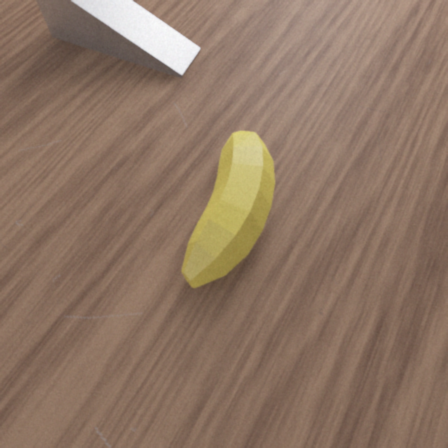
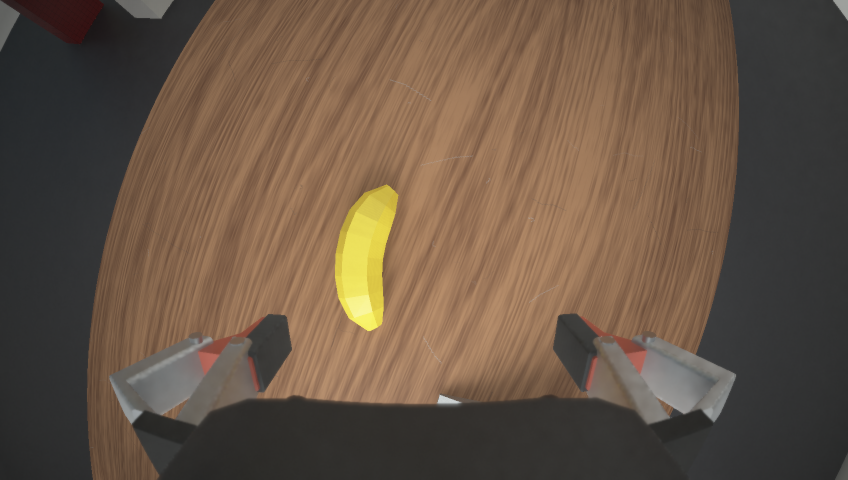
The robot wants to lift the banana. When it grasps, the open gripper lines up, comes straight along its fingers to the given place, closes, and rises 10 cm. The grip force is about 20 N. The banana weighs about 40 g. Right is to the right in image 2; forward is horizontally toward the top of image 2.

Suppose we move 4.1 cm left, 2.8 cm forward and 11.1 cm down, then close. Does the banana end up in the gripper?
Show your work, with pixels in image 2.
Open fingertips: (294, 252) and (428, 253)
Their height above the table: 0.8 cm
Way in: clear.
The fingers overlap it by 2.0 cm from their tips.
Width at the pads: 3.1 cm
Once gripped, the pads press on it about 5° from head-on.
Weight: about 40 g
Center of mass: (364, 256)
The pads can hold that.
Answer: Yes

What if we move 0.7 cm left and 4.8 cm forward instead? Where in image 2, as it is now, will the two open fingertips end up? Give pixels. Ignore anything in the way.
(272, 190) and (536, 189)

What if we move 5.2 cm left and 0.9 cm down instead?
(188, 317) and (402, 331)

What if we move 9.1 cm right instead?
(559, 332) and (729, 310)

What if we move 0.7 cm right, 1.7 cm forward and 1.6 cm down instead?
(322, 279) and (558, 278)

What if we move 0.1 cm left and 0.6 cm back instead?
(289, 350) and (552, 349)

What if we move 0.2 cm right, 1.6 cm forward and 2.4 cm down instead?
(315, 281) and (539, 280)

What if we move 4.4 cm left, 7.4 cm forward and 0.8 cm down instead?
(206, 138) and (423, 122)
